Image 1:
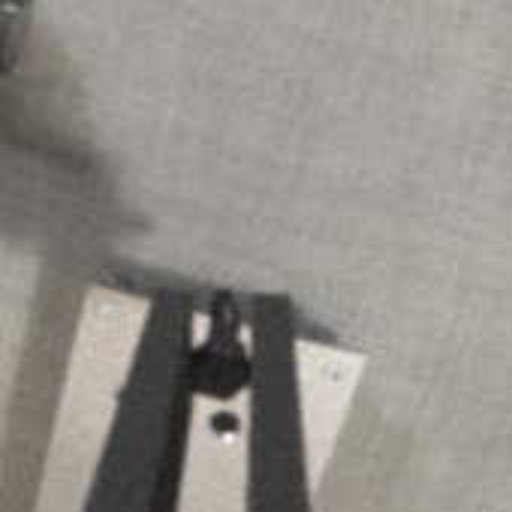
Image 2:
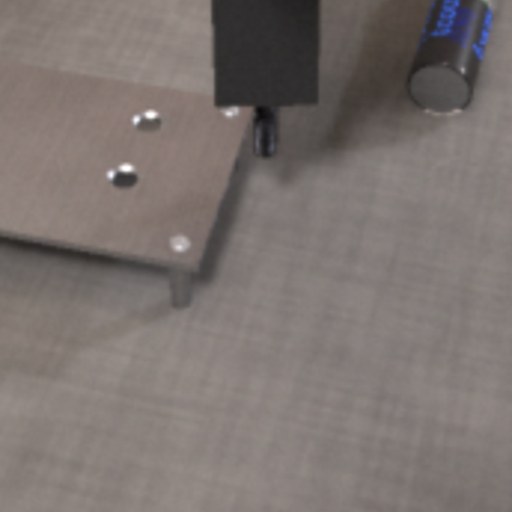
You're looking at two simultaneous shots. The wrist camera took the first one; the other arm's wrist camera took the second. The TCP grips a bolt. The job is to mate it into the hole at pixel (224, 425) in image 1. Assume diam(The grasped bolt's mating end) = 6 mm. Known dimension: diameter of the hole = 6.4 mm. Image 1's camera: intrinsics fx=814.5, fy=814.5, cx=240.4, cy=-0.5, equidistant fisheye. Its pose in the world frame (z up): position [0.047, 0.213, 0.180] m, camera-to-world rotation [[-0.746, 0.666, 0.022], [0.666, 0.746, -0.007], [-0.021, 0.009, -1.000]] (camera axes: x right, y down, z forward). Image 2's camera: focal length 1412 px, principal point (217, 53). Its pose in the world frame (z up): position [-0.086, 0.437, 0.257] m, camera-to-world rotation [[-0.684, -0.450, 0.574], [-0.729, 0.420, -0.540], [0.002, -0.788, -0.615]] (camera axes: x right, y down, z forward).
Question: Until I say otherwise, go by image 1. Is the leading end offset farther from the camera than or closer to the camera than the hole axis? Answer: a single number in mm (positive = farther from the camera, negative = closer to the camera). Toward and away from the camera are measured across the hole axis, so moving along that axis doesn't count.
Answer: -34.1

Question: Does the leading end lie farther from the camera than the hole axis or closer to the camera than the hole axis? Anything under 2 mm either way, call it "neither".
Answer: closer

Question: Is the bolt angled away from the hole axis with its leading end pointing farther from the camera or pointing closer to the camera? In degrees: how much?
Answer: 0.0°

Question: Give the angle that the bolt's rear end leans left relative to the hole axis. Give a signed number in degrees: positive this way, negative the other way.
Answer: 0.0
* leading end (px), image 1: (226, 300)
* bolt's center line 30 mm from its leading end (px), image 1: (219, 367)
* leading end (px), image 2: (265, 150)
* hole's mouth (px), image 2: (124, 176)
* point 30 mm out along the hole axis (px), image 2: (119, 82)
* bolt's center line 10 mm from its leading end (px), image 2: (266, 119)
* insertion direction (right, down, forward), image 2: [0.00, 0.79, 0.62]
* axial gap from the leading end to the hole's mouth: 9.0 mm
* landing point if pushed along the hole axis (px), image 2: (264, 177)
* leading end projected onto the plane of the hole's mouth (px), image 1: (228, 284)
